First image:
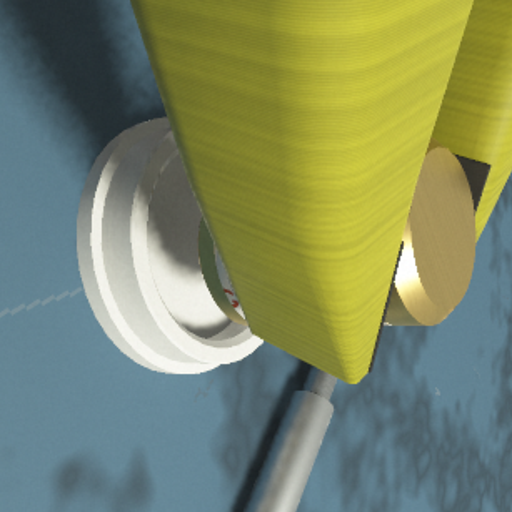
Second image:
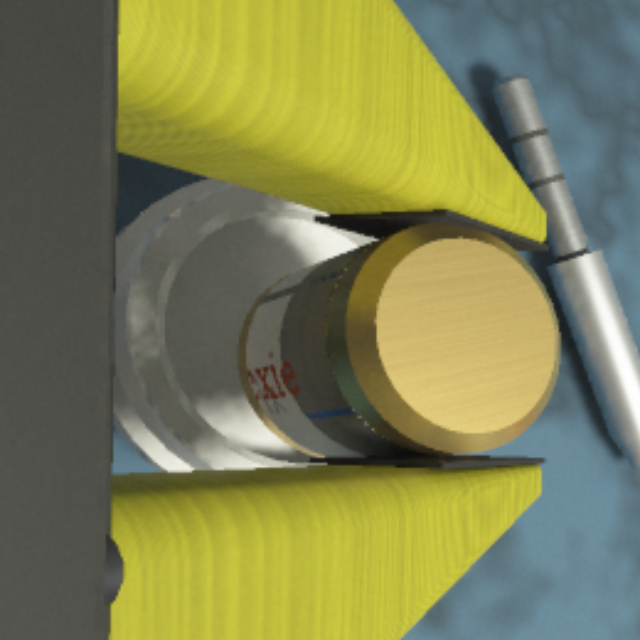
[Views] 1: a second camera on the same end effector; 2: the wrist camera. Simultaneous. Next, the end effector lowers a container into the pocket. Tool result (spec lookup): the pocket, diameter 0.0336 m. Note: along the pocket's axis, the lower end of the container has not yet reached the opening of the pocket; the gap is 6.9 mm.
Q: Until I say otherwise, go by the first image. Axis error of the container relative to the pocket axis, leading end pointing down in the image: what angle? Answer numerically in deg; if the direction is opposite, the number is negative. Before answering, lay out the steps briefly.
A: Leading end at (240, 250)
30 mm back along its center line: (423, 231)
If it were straight, that would be at (422, 230)
The difference has a component of 1.4 px down in the image
At about 7.79 px/mm, that's 1.4 / 7.79 = 0.2 mm
Its rear end leans asin(0.2 / 30) = 0° that way
Final answer: 0

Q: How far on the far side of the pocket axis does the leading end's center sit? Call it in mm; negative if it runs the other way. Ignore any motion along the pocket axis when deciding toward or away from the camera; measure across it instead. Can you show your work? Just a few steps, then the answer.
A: The first image: leading end at (240, 250), pocket at (223, 243)
The second image: leading end at (336, 364), pocket at (314, 336)
Let g be the gap along the axis, d the offset away from the first image's camera, and s the offset downward in the first image
s ≈ 1.5 mm
In the first image it looks 2.6 mm out along the axis: 0.77 g + 0.64 d - 0.01 s = 2.6
In the second image it looks 4.1 mm across the axis (down is positive): -0.77 d + 0.64 s = 4.1
Solving: g = 6.8 mm, d = -4.1 mm
Final answer: -4.1

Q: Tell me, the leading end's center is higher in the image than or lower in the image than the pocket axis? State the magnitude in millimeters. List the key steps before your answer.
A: Leading end at (240, 250), pocket at (223, 243)
Gap along the axis ≈ 6.9 mm
Pushed straight in, it lands at (208, 253)
Its miss has a component of 8.9 px down in the image
Scale that way ≈ 5.93 px/mm
Offset = 8.9 / 5.93 = 1.5 mm
Final answer: lower, 1.5 mm
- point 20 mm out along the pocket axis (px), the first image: (324, 230)
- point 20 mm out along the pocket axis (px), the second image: (383, 317)
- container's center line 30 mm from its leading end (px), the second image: (458, 339)
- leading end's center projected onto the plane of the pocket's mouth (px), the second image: (314, 369)

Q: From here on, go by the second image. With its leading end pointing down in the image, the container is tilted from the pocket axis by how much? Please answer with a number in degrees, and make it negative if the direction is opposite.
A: 0
